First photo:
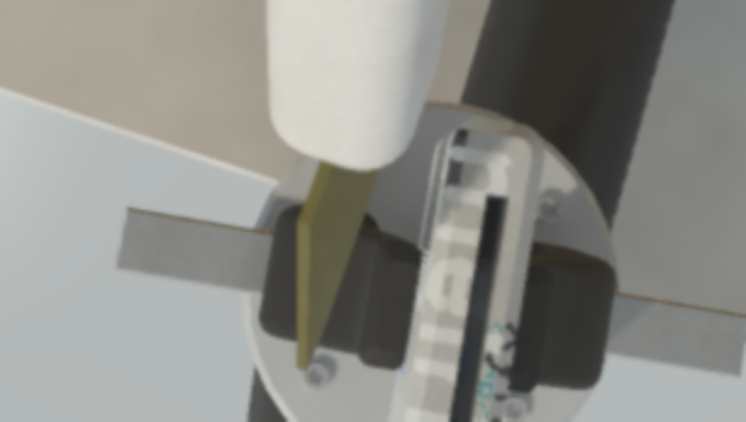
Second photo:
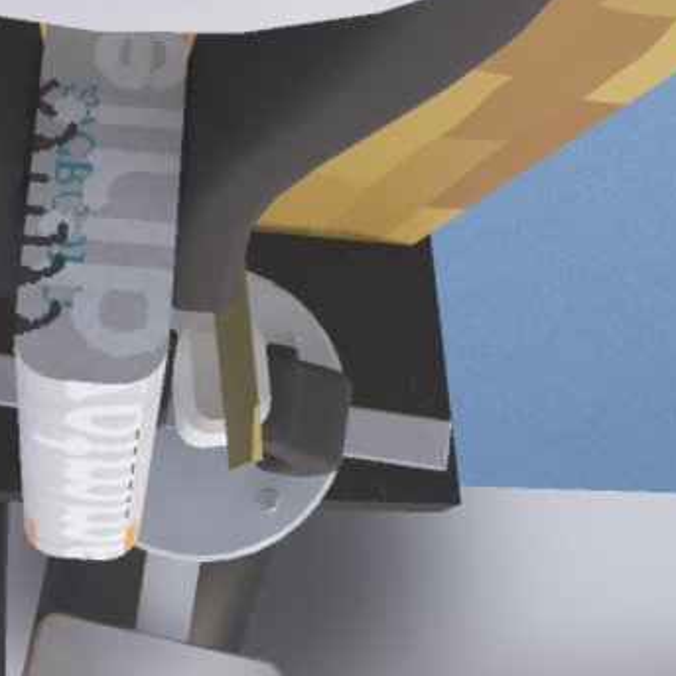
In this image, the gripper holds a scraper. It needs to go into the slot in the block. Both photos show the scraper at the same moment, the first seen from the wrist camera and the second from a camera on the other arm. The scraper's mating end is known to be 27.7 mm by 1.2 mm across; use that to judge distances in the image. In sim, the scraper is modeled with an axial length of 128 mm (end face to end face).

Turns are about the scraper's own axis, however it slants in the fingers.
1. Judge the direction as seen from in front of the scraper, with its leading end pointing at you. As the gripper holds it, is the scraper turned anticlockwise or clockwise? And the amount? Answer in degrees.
14 degrees anticlockwise

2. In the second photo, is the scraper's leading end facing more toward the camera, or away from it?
Toward
